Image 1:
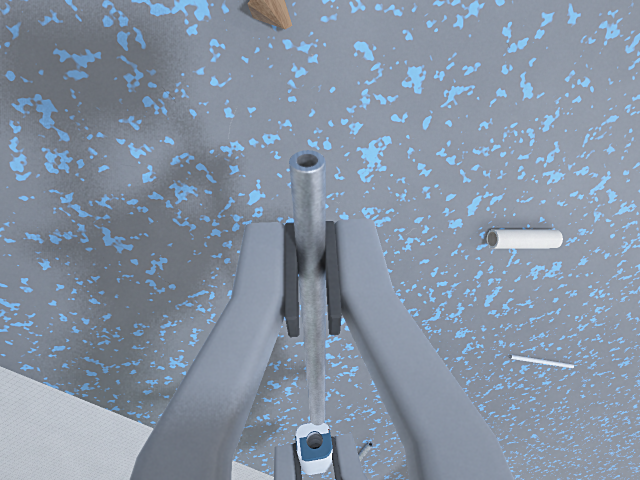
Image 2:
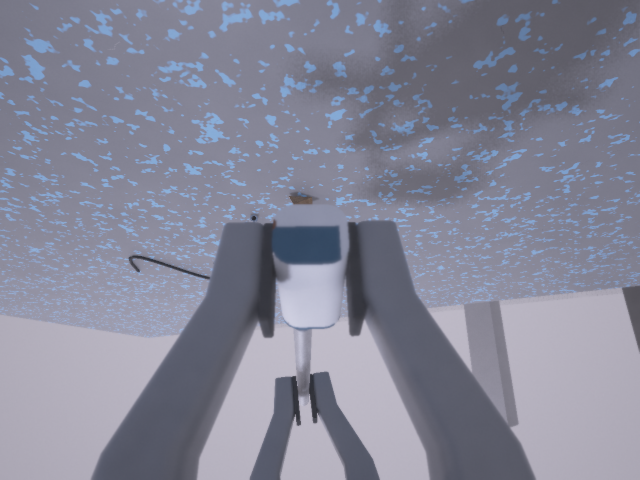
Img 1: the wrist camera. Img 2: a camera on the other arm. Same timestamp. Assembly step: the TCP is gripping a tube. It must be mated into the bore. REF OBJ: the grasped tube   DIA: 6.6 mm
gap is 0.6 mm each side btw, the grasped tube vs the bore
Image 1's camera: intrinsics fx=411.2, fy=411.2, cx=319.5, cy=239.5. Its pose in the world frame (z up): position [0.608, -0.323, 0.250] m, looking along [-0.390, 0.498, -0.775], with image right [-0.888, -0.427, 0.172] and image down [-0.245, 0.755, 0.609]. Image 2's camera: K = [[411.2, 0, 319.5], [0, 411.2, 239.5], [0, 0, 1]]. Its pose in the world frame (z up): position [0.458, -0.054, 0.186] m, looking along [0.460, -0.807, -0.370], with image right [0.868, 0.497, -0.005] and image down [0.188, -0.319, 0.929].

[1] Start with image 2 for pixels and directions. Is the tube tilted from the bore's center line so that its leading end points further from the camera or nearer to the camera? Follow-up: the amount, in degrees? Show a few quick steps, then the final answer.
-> Leading end at [302, 322]
50 mm back along its center line: [303, 362]
If it were straight, that would be at [305, 367]
The difference has a component of 5.3 px further from the camera
At about 2.27 px/mm, that's 5.3 / 2.27 = 2.3 mm
Its back end leans asin(2.3 / 50) = 3° that way, so its leading end points nearer to the camera
So: Nearer, 3 degrees
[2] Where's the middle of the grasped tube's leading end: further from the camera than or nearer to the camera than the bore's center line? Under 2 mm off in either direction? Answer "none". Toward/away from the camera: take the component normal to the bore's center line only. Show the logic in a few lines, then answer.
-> Image 2: leading end at [302, 322], bore at [309, 303]
Image 1: leading end at [317, 417], bore at [314, 439]
Let g be the gap along the axis, d the offset away from image 2's camera, and s the offset to the right in image 2
s ≈ -2.4 mm
In image 2 it looks 6.1 mm out along the axis: 0.43 g - 0.9 d - 0.02 s = 6.1
In image 1 it looks 8.3 mm out along the axis: 0.23 g + 0.97 d + 0.02 s = 8.3
Solving: g = 21.4 mm, d = 3.5 mm
So: Further
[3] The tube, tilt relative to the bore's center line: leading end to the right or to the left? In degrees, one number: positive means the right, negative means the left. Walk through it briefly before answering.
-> Leading end at [302, 322]
50 mm back along its center line: [303, 362]
If it were straight, that would be at [305, 367]
The difference has a component of 2.0 px to the left
At about 2.28 px/mm, that's 2.0 / 2.28 = 0.9 mm
Its back end leans asin(0.9 / 50) = 1° that way, so its leading end points to the right
So: +1
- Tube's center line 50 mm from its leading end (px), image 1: [315, 366]
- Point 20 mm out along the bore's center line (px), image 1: [313, 428]
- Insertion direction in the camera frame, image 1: [0.02, 0.63, 0.78]
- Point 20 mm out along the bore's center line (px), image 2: [310, 330]
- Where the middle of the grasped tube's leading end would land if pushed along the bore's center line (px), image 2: [300, 292]
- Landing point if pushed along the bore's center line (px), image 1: [318, 431]
